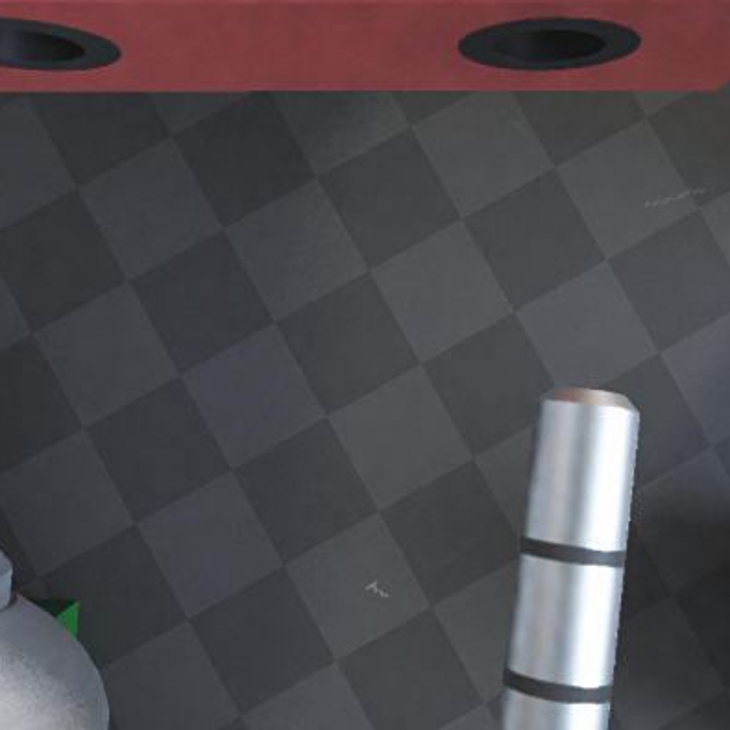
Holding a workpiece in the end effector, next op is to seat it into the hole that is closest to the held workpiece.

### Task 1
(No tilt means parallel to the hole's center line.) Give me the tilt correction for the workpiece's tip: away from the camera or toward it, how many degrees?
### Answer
Toward the camera, 7°
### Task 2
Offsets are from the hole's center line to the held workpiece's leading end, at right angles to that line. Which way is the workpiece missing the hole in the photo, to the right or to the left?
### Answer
It's missing it to the right.
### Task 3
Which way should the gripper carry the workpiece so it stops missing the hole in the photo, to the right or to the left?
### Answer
It should carry it to the left.
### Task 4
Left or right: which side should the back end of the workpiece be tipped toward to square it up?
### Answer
Right
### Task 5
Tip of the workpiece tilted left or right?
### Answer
Right
